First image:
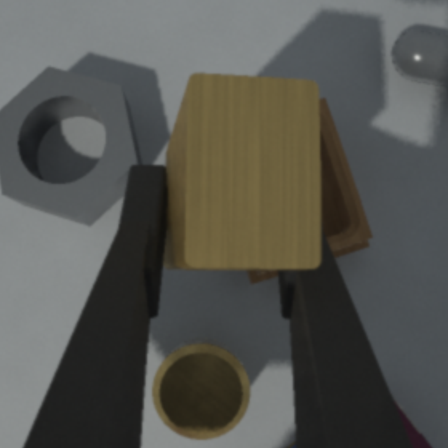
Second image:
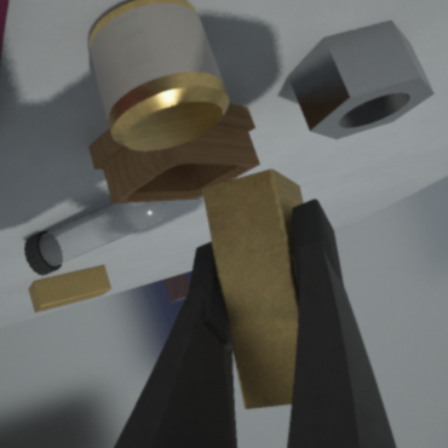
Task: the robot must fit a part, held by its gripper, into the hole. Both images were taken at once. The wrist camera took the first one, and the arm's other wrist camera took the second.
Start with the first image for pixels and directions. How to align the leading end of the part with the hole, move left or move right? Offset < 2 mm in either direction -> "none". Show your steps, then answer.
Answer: Tip at [206, 209], hole at [294, 182]
Gap along the axis ≈ 12.2 mm
Pushed straight in, it lands at [206, 216]
Its miss has a component of 88.2 px left
Scale that way ≈ 3.81 px/mm
Offset = 88.2 / 3.81 = 23.1 mm
So: Right
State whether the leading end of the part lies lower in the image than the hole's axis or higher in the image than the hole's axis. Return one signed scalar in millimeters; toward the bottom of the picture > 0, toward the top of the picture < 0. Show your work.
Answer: Tip at [206, 209], hole at [294, 182]
Gap along the axis ≈ 12.2 mm
Pushed straight in, it lands at [206, 216]
Its miss has a component of 33.5 px toward the bottom of the picture
Scale that way ≈ 3.78 px/mm
Offset = 33.5 / 3.78 = 8.9 mm
So: 8.9
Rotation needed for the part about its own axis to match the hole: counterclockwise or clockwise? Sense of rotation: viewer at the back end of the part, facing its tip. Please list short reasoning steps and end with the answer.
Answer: Across its tip, its midline runs from [205, 270] to [207, 149]
Matched to the hole, that would run from [224, 267] to [189, 151]
So it's rolled about 18° clockwise
So: Counterclockwise
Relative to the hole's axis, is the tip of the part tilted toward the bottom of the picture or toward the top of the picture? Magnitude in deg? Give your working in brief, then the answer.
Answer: Tip at [206, 209]
50 mm back along its center line: [243, 178]
If it were straight, that would be at [204, 166]
The difference has a component of 12.0 px toward the bottom of the picture
At about 6.03 px/mm, that's 12.0 / 6.03 = 2.0 mm
Its back end leans asin(2.0 / 50) = 2° that way, so its tip points toward the top of the picture
So: 2° up
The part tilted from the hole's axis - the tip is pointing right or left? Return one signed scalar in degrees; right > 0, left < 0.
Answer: -7
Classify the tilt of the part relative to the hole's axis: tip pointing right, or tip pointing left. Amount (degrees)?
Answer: 7° left
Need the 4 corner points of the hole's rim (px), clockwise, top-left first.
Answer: [233, 137], [316, 113], [355, 228], [270, 255]
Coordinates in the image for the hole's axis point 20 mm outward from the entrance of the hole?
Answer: [305, 167]
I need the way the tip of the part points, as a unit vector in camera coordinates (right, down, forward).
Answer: [-0.13, 0.10, 0.99]
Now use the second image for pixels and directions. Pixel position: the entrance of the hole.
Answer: [188, 182]
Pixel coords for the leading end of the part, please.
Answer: [254, 187]
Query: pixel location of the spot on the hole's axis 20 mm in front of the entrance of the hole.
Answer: [207, 240]
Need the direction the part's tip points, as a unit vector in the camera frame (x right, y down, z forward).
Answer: [-0.19, -0.98, 0.09]
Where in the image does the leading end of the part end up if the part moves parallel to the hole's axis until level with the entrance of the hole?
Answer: [241, 149]
